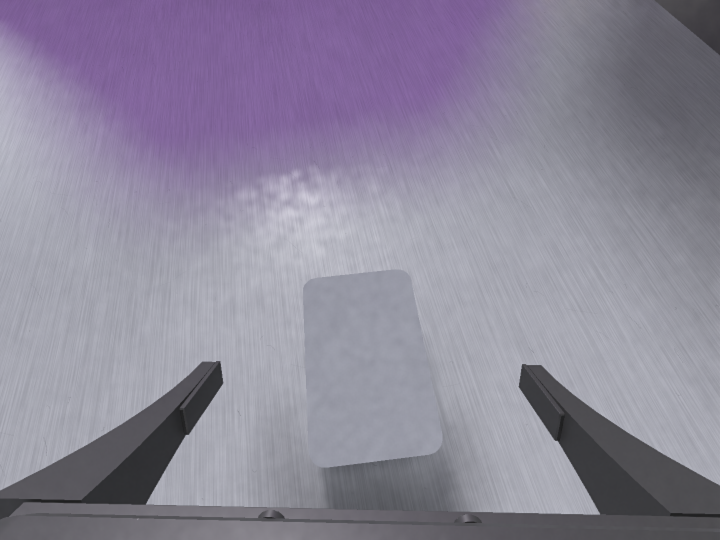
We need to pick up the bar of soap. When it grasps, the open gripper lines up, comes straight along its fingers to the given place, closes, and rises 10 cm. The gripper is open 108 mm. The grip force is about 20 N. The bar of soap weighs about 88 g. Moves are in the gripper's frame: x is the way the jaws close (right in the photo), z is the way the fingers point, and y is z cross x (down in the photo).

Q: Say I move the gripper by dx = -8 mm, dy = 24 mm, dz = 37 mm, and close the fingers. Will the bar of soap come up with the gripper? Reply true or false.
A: true

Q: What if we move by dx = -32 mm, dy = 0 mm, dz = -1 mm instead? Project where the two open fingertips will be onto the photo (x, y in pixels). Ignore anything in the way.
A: (134, 372) and (430, 375)

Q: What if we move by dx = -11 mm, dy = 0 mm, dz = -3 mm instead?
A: (188, 376) and (491, 380)

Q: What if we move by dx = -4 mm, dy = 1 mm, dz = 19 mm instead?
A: (232, 348) and (490, 350)
